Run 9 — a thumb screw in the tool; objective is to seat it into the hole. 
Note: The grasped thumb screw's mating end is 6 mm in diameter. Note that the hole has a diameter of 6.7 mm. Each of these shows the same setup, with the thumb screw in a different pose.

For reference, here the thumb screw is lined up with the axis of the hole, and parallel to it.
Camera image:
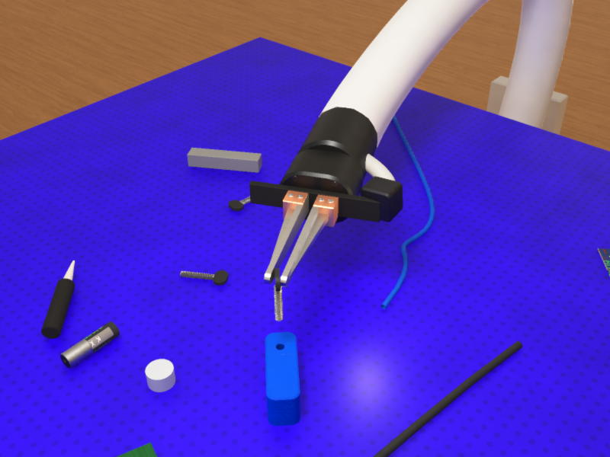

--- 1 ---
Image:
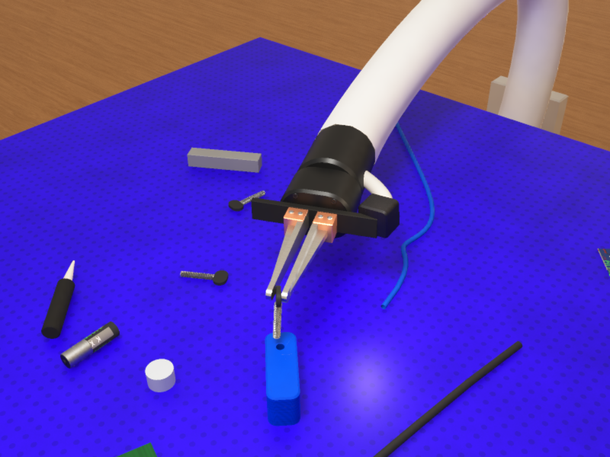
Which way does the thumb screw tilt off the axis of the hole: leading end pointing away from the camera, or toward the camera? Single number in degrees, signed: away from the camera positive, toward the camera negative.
-6
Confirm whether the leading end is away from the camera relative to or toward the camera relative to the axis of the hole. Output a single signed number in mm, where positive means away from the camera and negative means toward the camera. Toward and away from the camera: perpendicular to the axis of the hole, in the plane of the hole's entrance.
4
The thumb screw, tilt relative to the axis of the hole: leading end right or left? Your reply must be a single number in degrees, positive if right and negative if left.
-4
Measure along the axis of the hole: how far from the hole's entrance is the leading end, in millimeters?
6 mm

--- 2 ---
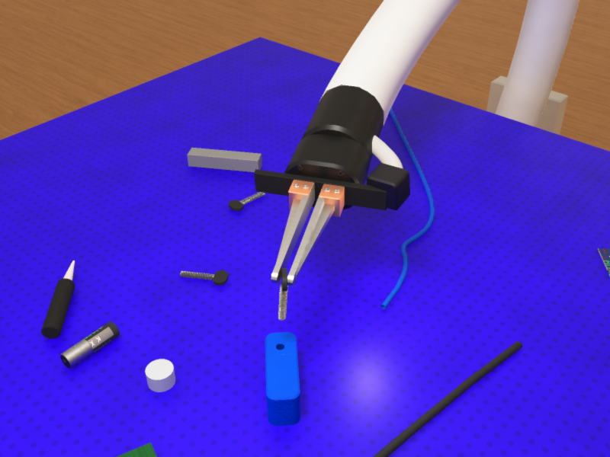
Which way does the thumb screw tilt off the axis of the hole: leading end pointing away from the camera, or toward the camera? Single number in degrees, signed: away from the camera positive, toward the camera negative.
1
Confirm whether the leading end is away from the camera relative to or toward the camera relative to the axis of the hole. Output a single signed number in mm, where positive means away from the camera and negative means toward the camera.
1
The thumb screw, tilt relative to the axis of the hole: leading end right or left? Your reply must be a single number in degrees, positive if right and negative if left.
-4
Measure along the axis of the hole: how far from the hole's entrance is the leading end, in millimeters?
30 mm

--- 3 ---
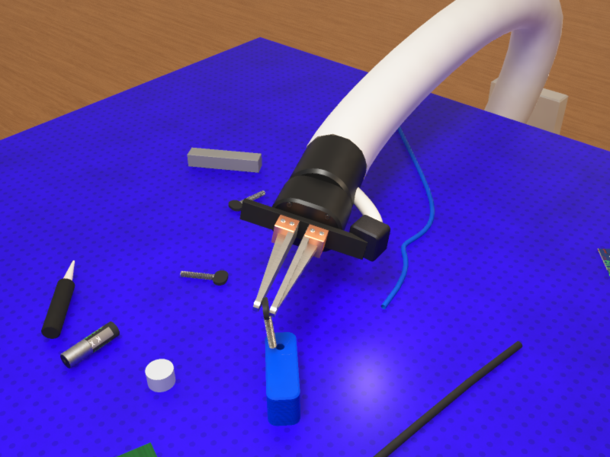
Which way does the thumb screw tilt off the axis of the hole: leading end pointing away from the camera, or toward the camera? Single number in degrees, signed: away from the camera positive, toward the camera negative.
-2
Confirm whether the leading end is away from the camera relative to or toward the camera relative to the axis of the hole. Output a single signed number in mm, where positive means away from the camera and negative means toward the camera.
-4
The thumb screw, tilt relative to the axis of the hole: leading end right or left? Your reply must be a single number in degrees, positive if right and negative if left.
6
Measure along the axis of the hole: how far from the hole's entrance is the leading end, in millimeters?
4 mm

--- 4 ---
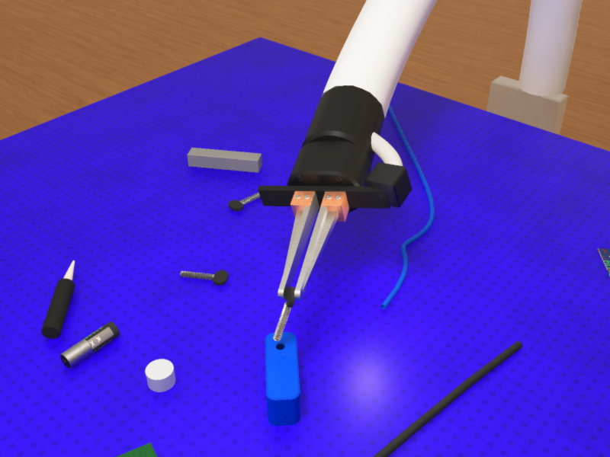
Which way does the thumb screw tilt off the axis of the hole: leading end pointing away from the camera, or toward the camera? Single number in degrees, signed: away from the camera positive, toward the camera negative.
-12
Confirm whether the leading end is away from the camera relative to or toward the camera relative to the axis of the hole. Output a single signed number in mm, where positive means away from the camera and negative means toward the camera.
-2
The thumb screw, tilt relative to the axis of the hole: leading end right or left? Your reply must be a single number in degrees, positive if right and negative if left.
-18
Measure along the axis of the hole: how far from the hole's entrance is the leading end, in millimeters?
10 mm

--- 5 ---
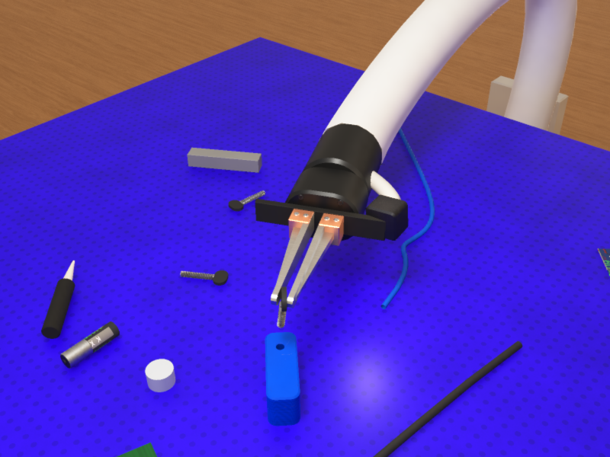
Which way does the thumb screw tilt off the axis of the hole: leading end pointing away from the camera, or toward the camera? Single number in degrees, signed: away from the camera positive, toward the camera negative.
18
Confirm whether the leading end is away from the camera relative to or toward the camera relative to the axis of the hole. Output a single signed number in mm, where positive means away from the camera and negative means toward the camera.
4
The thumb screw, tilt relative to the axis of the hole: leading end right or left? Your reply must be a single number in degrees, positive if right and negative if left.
-4
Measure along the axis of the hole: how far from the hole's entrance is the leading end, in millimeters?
19 mm

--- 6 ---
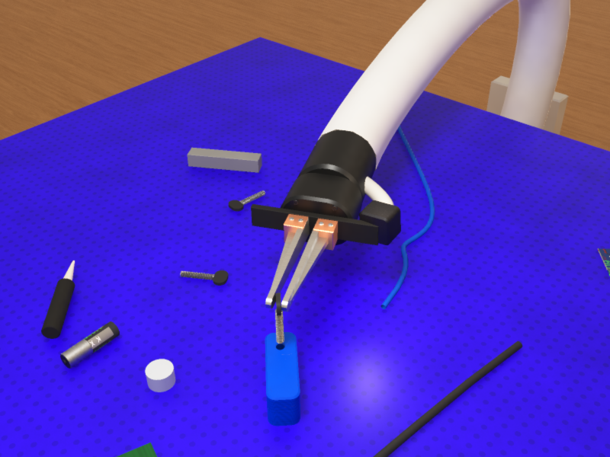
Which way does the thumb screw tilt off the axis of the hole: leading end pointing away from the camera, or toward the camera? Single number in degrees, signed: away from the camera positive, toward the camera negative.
0
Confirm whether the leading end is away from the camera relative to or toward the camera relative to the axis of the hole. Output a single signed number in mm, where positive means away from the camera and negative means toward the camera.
0
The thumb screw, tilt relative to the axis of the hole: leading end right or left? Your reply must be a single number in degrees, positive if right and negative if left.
0
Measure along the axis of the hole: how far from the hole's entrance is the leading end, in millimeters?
6 mm

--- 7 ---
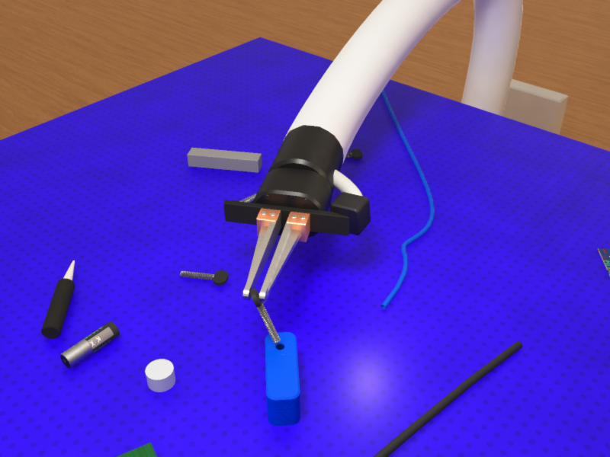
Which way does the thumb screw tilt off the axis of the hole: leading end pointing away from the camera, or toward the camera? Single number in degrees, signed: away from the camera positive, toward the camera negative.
-26
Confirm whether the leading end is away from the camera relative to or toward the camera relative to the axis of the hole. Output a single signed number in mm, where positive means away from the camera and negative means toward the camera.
-1
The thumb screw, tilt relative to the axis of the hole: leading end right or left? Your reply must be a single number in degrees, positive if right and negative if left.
22
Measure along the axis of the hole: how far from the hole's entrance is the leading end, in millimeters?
7 mm
